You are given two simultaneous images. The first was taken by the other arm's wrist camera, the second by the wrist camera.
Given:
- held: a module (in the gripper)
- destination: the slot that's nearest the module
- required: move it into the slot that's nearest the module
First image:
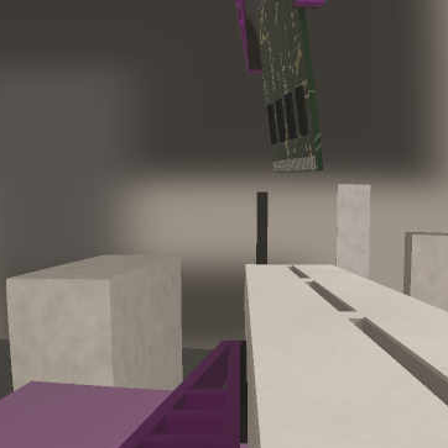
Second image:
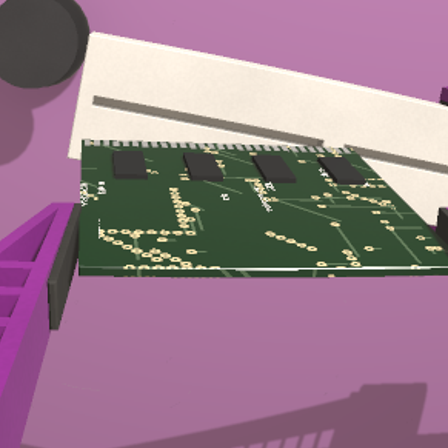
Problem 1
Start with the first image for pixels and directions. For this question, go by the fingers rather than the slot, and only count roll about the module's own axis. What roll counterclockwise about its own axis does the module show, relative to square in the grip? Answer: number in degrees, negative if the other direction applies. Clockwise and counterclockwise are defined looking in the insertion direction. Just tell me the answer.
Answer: -3
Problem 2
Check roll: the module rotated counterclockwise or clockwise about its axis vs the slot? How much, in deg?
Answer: 8° counterclockwise
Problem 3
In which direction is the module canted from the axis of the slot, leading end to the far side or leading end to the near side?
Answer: far side
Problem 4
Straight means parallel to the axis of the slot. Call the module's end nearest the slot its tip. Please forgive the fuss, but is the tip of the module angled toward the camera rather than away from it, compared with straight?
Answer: No
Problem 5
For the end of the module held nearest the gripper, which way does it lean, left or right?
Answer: left
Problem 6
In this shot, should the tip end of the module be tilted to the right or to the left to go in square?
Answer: It should be tilted to the left.
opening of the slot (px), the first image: [295, 270]
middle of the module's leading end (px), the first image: [295, 171]
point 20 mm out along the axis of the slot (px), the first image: [296, 205]
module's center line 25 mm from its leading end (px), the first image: [286, 92]
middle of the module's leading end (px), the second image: [220, 146]
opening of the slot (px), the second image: [209, 123]
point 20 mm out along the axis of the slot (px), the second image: [216, 136]
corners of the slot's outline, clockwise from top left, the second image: [94, 96], [323, 140], [320, 149], [92, 105]
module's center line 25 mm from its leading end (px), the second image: [242, 189]
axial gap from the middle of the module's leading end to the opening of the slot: 30.6 mm
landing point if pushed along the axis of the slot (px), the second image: [209, 124]
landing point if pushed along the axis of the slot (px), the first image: [294, 270]
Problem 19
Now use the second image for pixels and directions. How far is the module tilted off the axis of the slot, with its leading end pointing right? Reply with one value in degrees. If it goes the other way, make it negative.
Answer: -4
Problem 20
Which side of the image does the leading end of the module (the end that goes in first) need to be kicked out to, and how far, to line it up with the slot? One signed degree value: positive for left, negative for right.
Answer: -4°
